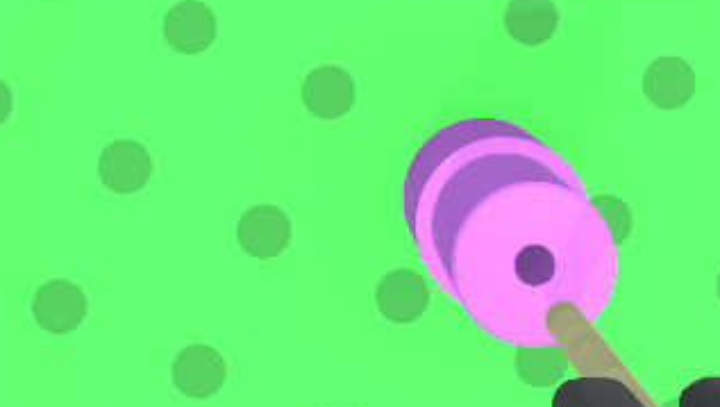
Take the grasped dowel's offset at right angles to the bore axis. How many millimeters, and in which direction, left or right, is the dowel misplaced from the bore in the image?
2.3 mm, right
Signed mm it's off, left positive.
-2.3 mm
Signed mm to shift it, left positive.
2.3 mm
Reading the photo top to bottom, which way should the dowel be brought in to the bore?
Toward the top
